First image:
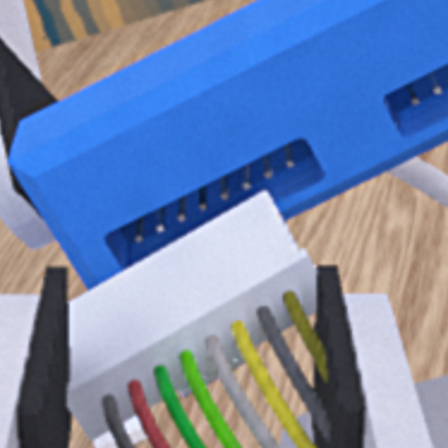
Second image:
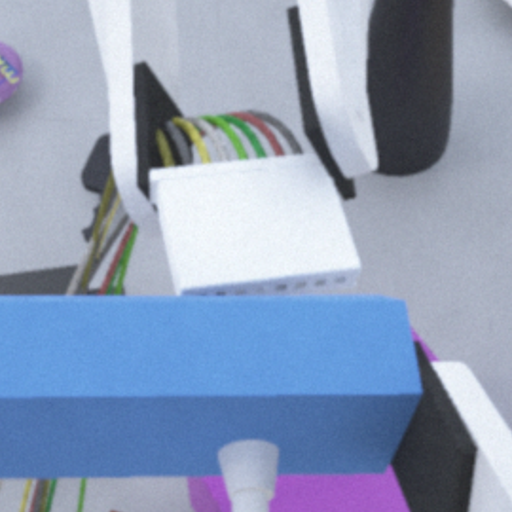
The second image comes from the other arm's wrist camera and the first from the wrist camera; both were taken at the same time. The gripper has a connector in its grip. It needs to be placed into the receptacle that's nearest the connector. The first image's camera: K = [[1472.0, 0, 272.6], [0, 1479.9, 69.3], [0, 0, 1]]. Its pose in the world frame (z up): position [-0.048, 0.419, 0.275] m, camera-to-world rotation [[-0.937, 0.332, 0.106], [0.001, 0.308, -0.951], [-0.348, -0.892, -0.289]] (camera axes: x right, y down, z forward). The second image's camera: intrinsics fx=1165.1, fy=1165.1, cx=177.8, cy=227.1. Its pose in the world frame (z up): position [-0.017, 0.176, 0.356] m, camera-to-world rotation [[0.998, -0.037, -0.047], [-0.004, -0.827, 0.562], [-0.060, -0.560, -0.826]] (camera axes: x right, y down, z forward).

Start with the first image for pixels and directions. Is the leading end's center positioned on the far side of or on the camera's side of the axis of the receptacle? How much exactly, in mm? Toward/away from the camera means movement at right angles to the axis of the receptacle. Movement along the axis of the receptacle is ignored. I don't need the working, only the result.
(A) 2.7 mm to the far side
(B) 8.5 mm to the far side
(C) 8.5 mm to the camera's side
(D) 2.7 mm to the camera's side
A
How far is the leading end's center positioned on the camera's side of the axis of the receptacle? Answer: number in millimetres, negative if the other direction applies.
-2.7
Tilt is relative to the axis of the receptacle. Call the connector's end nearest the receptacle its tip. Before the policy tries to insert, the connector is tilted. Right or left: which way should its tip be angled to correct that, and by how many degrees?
Right, 7.0 degrees
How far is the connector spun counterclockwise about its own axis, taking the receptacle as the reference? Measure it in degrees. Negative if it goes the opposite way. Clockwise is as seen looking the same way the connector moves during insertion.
0.2
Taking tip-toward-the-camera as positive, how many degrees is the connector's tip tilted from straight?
-4.4 degrees
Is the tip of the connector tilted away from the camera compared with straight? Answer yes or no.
yes
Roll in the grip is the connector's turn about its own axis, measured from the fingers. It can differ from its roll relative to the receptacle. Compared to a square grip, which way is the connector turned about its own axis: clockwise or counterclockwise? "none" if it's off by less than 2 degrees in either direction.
Counterclockwise
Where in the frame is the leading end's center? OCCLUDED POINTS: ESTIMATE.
(175, 266)
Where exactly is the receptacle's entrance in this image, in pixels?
(214, 207)
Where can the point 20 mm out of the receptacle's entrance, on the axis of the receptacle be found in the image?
(216, 284)
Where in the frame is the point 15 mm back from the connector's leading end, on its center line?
(190, 320)
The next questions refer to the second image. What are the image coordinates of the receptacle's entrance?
(239, 349)
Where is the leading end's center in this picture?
(270, 288)
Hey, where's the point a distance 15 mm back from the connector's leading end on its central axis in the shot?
(248, 207)
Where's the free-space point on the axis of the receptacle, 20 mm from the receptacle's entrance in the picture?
(230, 234)
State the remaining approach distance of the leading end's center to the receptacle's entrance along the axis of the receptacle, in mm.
10.3 mm
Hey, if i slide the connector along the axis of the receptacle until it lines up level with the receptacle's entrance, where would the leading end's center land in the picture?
(277, 349)
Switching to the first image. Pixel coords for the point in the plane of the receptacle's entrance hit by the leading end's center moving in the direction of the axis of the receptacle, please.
(176, 228)
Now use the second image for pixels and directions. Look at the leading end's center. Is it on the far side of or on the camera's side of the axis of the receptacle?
Far side
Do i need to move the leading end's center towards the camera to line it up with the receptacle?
Yes
